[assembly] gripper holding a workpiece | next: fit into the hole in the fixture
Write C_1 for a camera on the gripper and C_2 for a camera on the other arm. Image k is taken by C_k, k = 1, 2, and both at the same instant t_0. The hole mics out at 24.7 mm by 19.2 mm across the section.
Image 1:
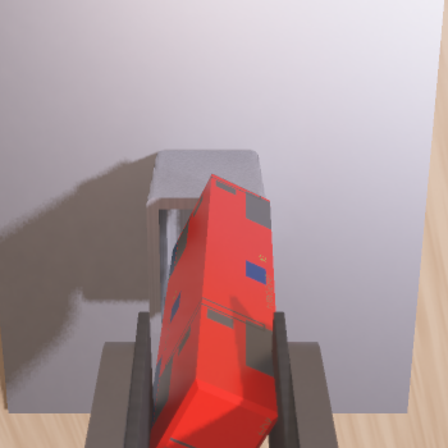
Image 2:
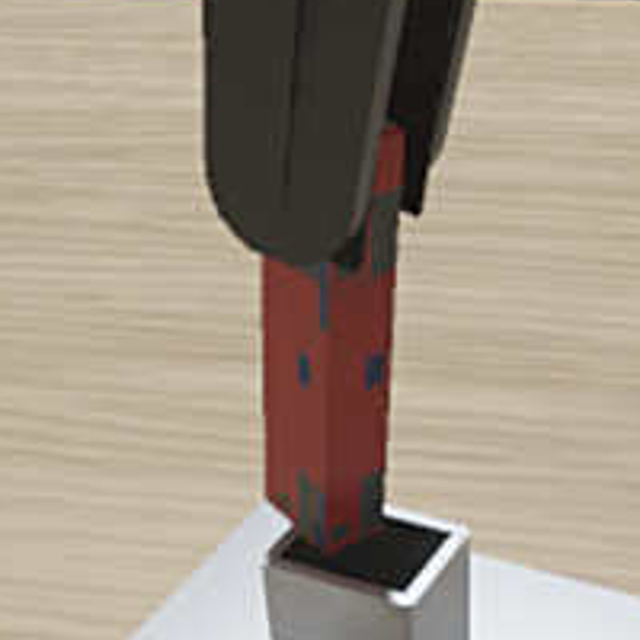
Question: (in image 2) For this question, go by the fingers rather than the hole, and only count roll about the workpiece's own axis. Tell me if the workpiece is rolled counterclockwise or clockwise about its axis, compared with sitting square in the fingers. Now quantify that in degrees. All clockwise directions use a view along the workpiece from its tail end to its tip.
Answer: Clockwise, 26°

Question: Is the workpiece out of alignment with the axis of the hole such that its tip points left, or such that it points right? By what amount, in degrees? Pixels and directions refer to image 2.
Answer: Left, 5°

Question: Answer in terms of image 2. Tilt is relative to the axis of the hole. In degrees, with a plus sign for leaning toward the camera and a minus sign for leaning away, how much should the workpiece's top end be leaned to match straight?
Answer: -5°

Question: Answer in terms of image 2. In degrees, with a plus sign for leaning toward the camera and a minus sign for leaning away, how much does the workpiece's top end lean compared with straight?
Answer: +5°

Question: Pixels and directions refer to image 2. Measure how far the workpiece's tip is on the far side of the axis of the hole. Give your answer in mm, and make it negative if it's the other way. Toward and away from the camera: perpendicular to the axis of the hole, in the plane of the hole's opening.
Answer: 7

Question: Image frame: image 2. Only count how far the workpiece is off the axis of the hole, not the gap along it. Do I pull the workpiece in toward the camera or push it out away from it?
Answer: Pull it in toward the camera, 7 mm.

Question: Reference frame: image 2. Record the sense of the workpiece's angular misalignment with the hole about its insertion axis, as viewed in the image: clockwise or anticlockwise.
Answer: clockwise

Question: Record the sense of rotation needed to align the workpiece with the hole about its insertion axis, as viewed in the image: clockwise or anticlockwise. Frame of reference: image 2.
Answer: anticlockwise
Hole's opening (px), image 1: (206, 267)
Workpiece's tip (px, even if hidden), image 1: (220, 223)
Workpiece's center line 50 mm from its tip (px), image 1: (213, 354)
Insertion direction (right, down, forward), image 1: [0.00, -0.41, 0.91]
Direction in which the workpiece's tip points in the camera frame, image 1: [0.03, -0.50, 0.86]
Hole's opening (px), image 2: (365, 545)
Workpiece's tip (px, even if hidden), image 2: (323, 517)
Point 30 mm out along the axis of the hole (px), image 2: (355, 394)
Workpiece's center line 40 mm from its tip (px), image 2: (326, 321)
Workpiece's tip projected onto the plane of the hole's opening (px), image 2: (324, 522)
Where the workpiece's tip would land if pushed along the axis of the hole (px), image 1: (220, 221)
